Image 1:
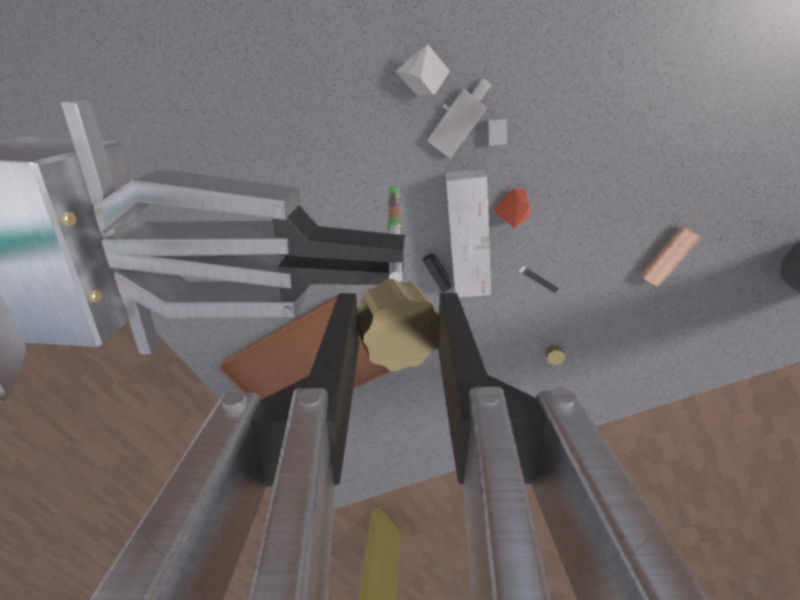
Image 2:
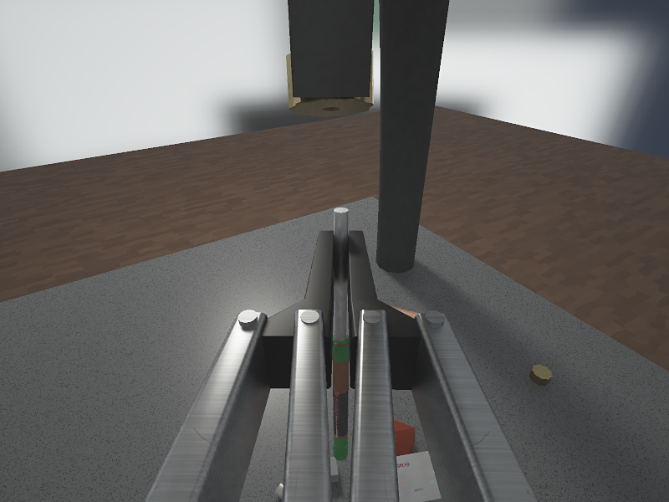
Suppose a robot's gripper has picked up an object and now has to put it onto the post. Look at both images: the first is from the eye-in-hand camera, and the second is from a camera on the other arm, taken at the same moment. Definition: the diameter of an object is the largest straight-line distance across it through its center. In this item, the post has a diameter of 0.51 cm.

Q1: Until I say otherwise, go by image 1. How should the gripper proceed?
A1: Tilt the object's tail end 17° left, pivoting on its leading end. Shift the object 1.9 mm right and 2.9 mm farther from the camera. Then slide it straight on.

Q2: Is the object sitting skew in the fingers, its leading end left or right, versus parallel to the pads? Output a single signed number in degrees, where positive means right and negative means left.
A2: -17
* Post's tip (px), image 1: [395, 277]
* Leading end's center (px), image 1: [391, 313]
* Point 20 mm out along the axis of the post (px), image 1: [396, 302]
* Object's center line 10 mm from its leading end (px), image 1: [400, 328]
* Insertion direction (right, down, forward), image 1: [-0.02, -0.48, 0.88]
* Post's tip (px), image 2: [340, 210]
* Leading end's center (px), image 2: [331, 109]
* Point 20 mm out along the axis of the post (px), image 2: [341, 151]
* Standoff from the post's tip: 32.8 mm
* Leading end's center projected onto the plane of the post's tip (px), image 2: [332, 212]
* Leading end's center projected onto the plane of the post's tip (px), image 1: [390, 271]

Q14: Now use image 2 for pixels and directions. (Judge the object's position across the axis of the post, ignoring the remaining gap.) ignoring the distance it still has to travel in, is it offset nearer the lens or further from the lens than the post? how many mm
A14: nearer the lens, 2.0 mm

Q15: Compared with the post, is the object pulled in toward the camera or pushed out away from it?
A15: Pulled in
